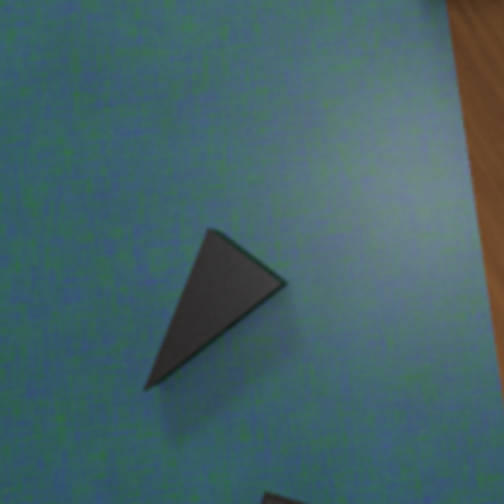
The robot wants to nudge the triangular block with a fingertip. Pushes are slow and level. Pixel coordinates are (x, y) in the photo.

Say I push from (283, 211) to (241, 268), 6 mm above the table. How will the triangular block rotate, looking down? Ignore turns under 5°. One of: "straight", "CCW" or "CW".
straight
